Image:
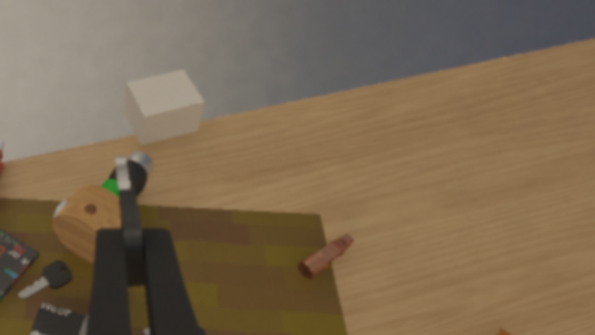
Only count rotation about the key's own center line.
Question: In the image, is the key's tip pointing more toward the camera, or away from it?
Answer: Away

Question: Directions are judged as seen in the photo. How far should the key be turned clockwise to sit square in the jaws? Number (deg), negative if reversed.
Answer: 5
